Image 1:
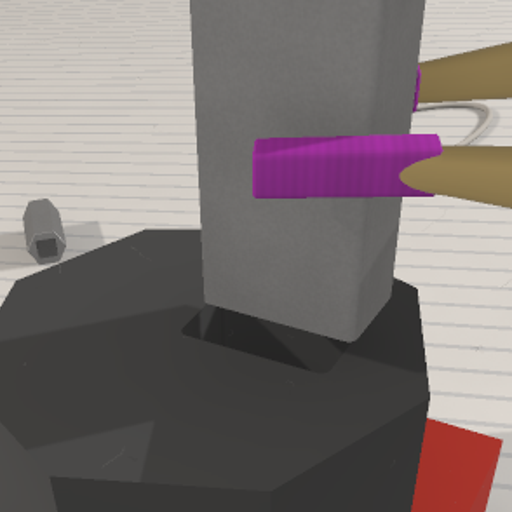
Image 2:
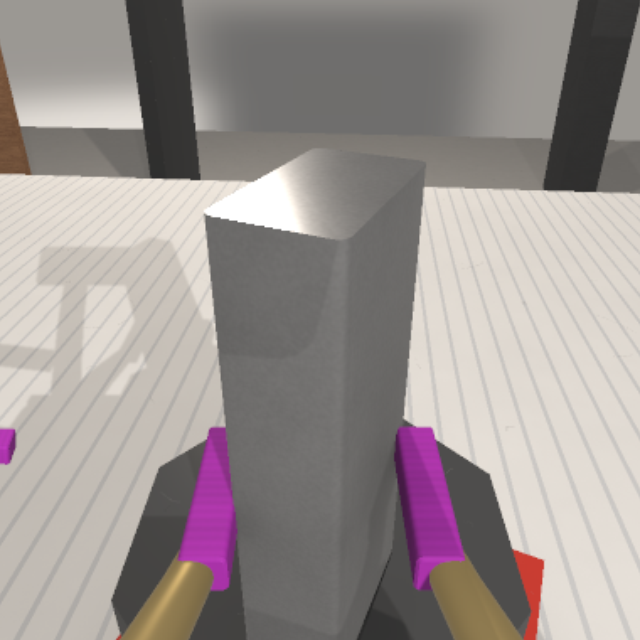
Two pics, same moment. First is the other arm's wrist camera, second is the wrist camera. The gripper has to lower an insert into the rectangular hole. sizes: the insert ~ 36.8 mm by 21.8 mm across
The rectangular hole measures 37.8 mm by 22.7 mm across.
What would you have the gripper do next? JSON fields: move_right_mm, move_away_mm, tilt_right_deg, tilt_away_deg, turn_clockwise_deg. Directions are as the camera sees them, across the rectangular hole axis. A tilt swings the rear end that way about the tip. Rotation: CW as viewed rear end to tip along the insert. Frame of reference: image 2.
{"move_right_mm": 0.9, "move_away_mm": 5.7, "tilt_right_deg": 0, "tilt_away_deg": 0, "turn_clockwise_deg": -1}
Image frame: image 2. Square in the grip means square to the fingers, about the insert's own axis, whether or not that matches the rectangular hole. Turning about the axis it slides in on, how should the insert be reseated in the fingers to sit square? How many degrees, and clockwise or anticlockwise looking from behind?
25 degrees anticlockwise
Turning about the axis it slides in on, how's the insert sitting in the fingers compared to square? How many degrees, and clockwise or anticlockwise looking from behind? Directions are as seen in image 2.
25 degrees clockwise
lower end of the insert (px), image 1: (296, 298)
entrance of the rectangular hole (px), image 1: (270, 328)
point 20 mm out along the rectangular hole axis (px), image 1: (271, 251)
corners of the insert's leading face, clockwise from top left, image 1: (201, 301), (247, 259), (393, 293), (353, 343)
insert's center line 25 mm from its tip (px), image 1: (299, 193)
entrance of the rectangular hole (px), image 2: (328, 591)
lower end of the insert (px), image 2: (324, 590)
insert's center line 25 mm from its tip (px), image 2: (325, 517)
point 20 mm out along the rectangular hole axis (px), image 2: (329, 538)
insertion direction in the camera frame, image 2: [0.00, 0.89, 0.46]
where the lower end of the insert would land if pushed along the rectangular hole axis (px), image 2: (324, 613)
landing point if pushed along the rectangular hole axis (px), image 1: (295, 330)
